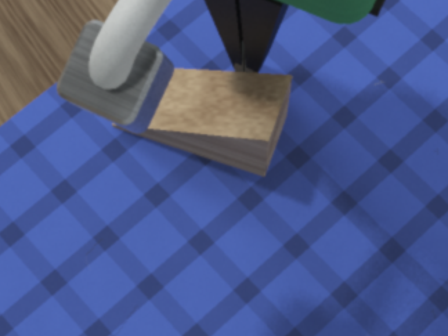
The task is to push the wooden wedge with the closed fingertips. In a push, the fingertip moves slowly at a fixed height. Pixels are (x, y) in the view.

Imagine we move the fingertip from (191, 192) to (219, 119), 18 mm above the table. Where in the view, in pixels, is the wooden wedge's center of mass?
(221, 116)

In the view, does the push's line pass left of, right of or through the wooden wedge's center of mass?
Through it

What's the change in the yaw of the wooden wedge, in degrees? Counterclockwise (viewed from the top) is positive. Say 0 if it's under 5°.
0
